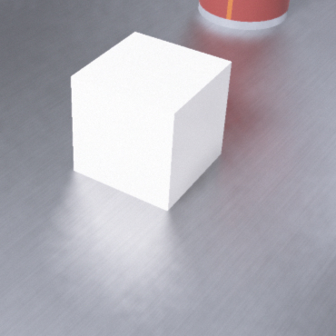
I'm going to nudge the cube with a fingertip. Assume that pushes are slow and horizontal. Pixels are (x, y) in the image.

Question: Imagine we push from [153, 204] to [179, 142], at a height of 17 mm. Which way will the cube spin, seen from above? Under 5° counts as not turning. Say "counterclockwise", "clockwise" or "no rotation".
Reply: counterclockwise
